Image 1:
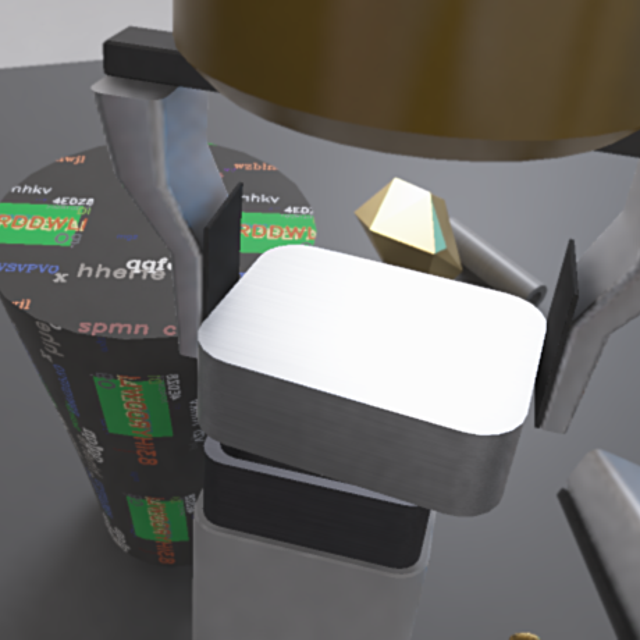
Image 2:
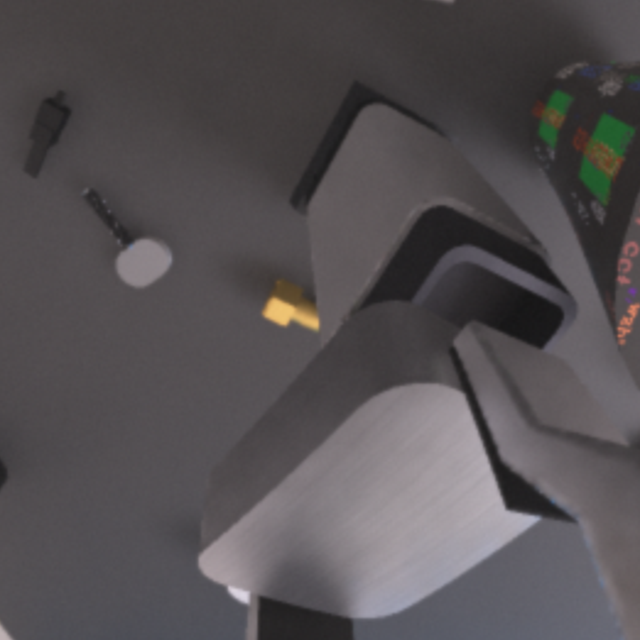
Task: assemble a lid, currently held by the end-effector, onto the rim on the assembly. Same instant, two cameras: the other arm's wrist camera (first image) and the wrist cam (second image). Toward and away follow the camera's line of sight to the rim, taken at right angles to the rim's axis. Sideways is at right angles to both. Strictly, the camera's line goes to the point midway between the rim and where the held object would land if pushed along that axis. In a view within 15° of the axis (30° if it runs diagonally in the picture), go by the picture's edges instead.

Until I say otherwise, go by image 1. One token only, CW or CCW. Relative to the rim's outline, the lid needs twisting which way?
CCW

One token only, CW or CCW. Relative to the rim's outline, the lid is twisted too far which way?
CW

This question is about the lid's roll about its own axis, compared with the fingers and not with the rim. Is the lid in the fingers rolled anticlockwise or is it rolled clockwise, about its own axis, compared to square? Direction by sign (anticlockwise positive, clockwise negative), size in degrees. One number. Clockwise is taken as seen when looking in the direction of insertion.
-7

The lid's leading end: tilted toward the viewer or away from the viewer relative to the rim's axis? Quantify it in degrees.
0°

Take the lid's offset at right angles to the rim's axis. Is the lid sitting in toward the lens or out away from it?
in

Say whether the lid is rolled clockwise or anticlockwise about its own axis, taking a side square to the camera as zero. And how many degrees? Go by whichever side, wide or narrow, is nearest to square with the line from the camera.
clockwise, 11°

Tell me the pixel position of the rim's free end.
(330, 426)

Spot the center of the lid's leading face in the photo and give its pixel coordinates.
(366, 404)

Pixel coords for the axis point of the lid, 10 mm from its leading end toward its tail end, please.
(372, 365)

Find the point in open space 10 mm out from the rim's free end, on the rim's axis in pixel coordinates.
(334, 394)

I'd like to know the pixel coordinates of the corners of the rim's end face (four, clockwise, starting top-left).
(246, 358), (448, 399), (432, 511), (196, 457)

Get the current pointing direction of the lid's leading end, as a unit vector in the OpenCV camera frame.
[-0.07, 0.84, 0.54]

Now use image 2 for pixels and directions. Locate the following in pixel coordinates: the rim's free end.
(458, 364)

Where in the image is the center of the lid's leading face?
(375, 450)

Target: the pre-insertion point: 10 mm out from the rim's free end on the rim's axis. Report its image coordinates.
(469, 392)

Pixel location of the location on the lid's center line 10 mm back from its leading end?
(382, 491)

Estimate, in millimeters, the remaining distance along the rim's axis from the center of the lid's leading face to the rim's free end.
26.0 mm

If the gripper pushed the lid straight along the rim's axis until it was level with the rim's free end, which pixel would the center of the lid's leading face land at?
(360, 364)

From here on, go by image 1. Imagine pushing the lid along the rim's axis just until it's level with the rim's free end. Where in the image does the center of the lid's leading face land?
(351, 496)
